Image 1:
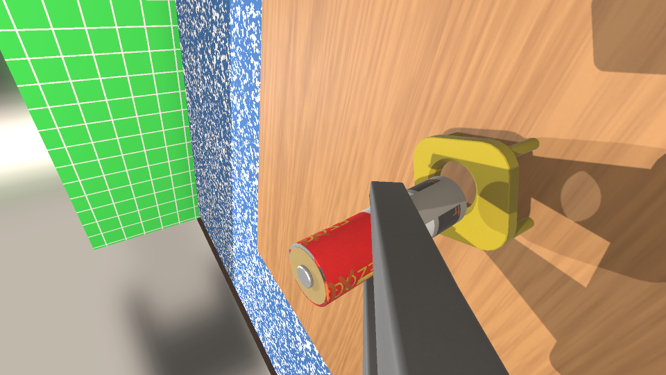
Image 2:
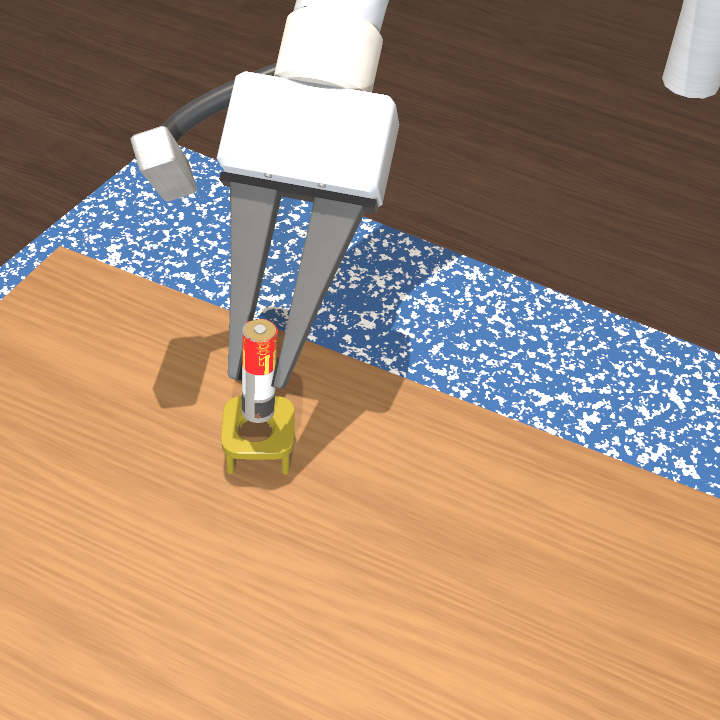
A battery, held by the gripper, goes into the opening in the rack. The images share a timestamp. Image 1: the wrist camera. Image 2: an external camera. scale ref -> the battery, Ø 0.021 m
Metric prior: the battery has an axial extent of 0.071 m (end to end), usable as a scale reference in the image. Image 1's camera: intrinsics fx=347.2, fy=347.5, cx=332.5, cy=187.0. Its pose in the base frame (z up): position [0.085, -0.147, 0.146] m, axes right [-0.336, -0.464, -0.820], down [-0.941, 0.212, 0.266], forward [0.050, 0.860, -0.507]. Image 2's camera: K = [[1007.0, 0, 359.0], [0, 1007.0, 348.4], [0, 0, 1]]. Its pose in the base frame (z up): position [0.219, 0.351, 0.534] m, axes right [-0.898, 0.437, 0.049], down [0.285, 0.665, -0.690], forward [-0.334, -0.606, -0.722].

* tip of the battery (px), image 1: (444,199)
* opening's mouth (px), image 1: (451,187)
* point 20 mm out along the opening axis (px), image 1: (419,200)
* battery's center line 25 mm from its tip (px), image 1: (404,221)
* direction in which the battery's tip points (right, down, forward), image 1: [0.78, -0.31, 0.55]
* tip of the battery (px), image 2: (258,411)
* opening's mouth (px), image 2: (255,426)
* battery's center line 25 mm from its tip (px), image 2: (258,383)
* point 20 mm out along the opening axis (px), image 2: (254,406)
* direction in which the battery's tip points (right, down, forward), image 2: [-0.08, 0.73, 0.67]
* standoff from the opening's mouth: 9.9 mm
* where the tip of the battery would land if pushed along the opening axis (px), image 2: (258,421)
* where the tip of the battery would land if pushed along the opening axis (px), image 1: (459,193)
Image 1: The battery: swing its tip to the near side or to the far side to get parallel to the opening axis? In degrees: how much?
2° to the near side
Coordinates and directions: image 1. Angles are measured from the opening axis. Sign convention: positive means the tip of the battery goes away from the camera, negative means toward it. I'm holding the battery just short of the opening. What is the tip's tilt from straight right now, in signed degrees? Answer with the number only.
2
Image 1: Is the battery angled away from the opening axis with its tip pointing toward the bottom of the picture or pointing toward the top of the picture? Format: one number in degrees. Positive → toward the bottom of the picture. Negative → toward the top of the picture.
-4
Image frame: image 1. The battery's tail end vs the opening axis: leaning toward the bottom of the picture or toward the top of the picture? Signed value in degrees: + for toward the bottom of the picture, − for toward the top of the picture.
4
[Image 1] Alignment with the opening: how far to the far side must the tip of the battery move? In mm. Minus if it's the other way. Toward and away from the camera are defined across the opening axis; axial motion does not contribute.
2.8
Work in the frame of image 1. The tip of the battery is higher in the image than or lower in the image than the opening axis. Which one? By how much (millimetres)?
3.8 mm lower
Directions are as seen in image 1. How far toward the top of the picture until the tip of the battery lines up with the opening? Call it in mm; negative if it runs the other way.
3.8
